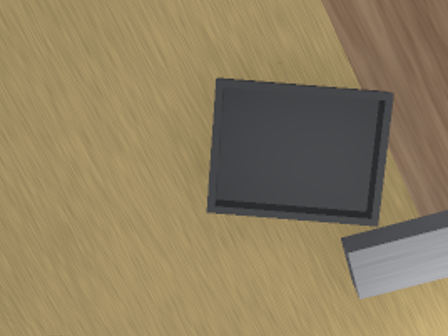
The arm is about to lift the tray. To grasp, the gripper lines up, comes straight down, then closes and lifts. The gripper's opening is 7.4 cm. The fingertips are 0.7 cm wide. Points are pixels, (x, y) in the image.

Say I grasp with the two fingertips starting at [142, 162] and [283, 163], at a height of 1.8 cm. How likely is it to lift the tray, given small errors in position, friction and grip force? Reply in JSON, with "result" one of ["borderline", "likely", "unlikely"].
{"result": "borderline"}
